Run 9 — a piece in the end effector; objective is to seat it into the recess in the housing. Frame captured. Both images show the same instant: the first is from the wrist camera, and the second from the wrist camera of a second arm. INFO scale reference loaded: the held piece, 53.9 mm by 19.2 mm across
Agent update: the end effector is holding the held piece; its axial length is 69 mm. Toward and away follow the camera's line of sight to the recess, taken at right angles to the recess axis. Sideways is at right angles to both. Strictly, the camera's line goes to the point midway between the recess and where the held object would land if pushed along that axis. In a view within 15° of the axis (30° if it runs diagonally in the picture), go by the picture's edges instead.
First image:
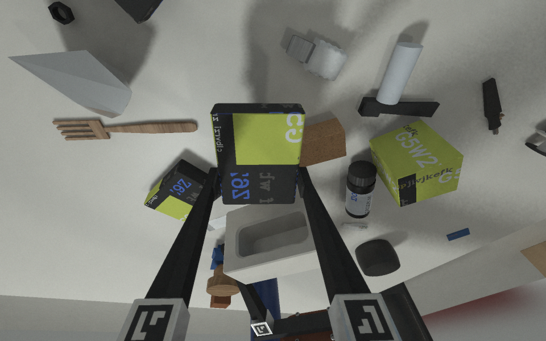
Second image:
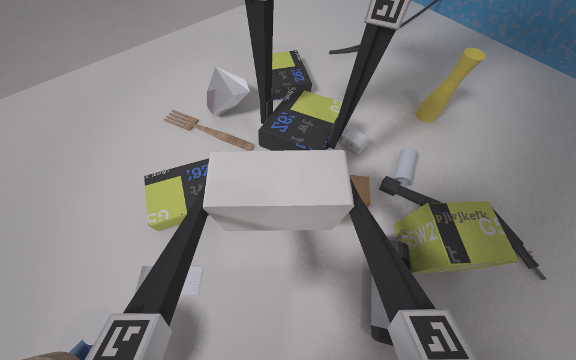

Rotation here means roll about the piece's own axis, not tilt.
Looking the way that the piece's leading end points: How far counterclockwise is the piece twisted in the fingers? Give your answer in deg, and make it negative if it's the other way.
0
